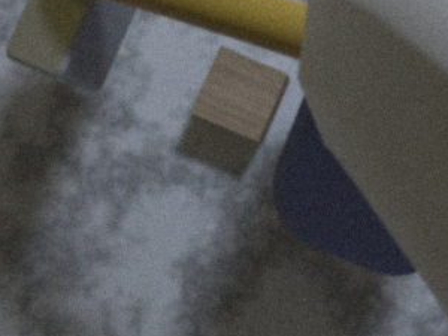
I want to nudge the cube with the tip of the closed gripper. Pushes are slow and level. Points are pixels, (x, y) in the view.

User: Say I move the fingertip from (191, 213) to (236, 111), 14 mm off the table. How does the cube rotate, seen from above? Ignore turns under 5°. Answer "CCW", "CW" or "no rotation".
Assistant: no rotation
